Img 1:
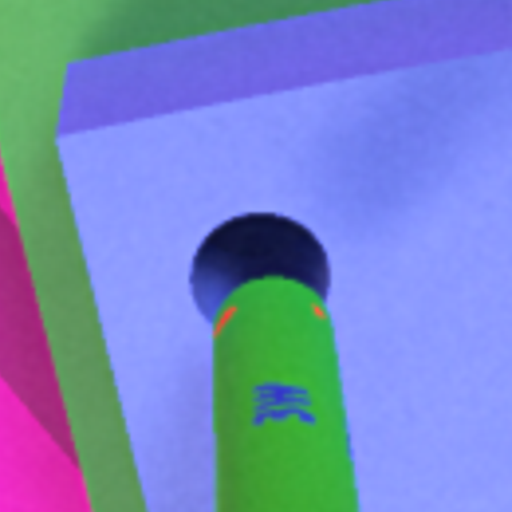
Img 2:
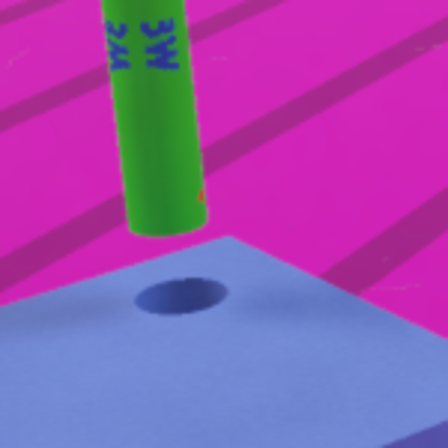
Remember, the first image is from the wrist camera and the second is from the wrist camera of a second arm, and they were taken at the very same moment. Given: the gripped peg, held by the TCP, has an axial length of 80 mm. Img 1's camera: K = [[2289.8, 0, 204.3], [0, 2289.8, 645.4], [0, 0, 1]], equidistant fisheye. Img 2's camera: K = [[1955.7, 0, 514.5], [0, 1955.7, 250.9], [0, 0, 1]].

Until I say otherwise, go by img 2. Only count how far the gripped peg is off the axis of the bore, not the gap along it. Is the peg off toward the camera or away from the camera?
toward the camera
